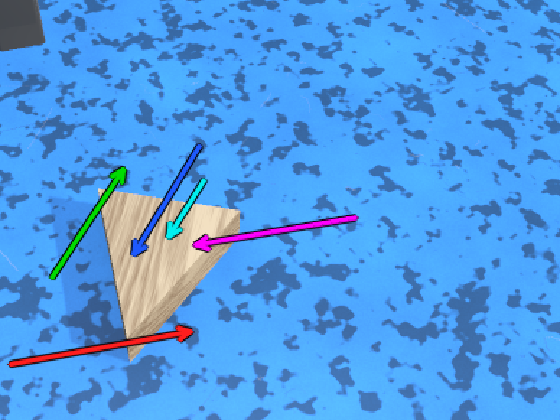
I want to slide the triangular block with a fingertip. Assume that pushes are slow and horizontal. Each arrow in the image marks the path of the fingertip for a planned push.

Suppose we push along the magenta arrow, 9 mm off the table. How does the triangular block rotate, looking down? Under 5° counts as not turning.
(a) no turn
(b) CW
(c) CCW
c
